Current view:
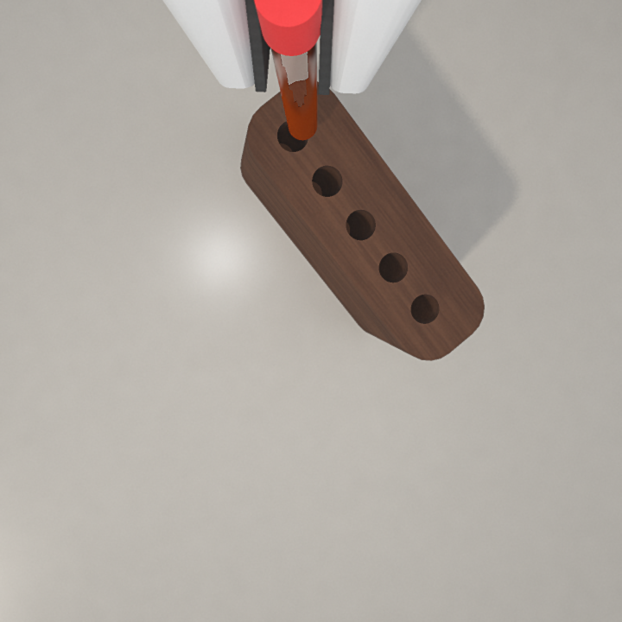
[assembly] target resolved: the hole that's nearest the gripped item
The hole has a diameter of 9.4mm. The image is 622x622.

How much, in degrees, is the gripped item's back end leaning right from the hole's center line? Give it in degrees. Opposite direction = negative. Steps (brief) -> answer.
Tip at (302, 125)
50 mm back along its center line: (296, 69)
If it were straight, that would be at (335, 73)
The difference has a component of 38.7 px left
At about 4.86 px/mm, that's 38.7 / 4.86 = 8.0 mm
Its back end leans asin(8.0 / 50) = 9° that way, so its tip points right
Final answer: -9

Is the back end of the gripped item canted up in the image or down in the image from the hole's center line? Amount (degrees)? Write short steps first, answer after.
Tip at (302, 125)
50 mm back along its center line: (296, 69)
If it were straight, that would be at (335, 73)
The difference has a component of 3.9 px up in the image
At about 5.07 px/mm, that's 3.9 / 5.07 = 0.8 mm
Its back end leans asin(0.8 / 50) = 1° that way, so its tip points down in the image
Final answer: Up, 1 degree

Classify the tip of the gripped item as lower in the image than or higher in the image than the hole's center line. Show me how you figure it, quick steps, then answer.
Tip at (302, 125), hole at (292, 136)
Gap along the axis ≈ 7.9 mm
Pushed straight in, it lands at (299, 131)
Its miss has a component of 4.7 px up in the image
Scale that way ≈ 3.43 px/mm
Offset = 4.7 / 3.43 = 1.4 mm
Final answer: Higher

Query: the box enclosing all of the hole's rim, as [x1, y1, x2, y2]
[277, 120, 308, 152]

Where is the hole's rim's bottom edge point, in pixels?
(292, 152)

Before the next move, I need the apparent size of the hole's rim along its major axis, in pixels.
32 px

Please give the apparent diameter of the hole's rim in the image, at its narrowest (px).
31 px

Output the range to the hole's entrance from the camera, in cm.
18.8 cm

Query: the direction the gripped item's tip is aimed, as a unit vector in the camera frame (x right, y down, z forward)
[0.01, -0.07, 1.00]

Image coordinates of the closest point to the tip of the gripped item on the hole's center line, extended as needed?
(296, 130)
